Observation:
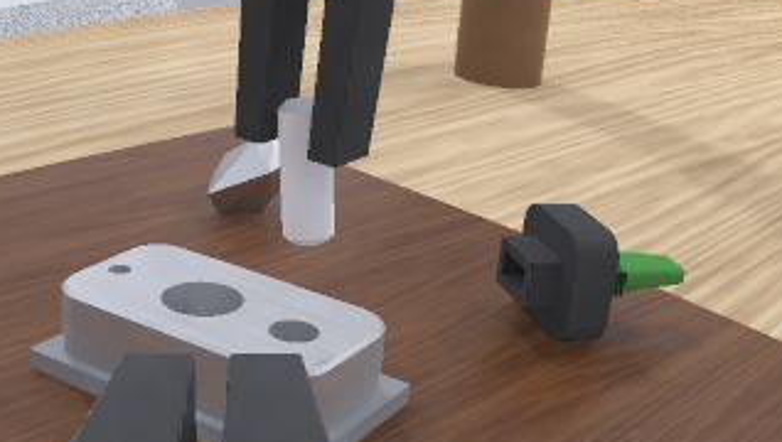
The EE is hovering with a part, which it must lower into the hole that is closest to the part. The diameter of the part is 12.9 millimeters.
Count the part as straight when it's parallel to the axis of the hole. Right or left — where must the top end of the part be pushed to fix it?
It must be pushed to the right.
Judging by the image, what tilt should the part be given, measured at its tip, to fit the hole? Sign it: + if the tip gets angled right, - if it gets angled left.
-6°
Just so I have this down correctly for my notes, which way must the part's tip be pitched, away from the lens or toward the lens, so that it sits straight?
Away
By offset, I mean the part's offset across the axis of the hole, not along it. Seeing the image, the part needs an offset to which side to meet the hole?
The left
